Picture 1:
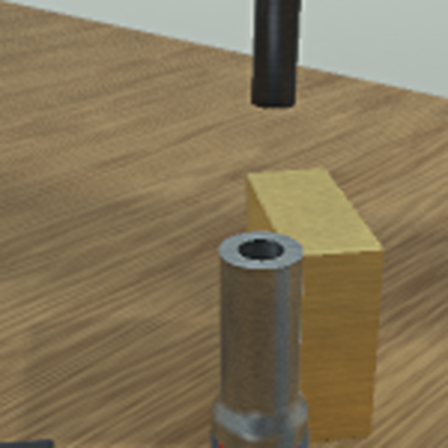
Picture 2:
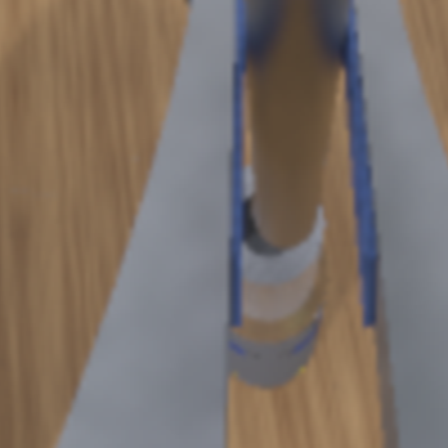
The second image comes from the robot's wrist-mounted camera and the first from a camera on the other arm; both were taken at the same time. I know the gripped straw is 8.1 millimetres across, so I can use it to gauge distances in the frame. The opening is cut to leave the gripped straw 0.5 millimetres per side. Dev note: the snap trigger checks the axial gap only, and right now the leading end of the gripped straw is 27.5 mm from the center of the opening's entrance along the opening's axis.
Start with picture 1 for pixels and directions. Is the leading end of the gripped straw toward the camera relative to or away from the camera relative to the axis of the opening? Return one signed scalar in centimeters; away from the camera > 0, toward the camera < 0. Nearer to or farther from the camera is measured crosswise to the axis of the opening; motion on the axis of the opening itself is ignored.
0.42
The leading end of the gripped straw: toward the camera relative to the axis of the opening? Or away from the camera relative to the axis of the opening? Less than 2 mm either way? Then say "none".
away
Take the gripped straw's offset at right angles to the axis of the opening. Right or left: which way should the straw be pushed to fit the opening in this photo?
It should be pushed to the left.
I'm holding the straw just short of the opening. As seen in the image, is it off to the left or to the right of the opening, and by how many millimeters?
To the right, 1.8 mm
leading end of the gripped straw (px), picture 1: (273, 102)
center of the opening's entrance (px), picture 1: (261, 249)
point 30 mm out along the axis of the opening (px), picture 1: (262, 96)
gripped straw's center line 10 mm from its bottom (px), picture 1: (275, 48)
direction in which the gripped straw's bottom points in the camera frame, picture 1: [-0.03, 0.92, 0.38]
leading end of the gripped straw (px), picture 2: (285, 212)
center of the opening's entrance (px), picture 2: (268, 221)
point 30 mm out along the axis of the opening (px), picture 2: (269, 172)
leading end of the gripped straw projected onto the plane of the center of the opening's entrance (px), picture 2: (283, 254)
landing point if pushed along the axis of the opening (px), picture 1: (271, 240)
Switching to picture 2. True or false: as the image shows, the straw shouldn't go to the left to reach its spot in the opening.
False
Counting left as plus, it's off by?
-2.1 mm
